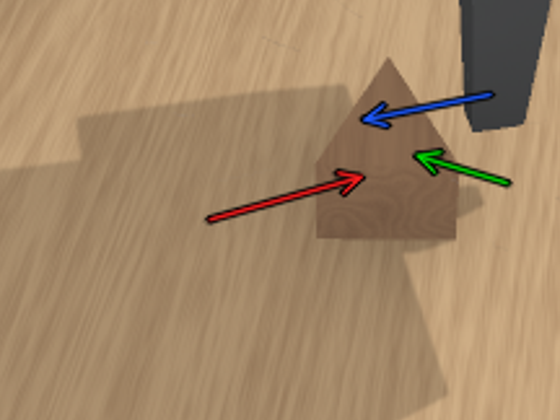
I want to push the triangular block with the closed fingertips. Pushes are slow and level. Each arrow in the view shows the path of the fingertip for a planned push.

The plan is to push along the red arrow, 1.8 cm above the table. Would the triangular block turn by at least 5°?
Yes
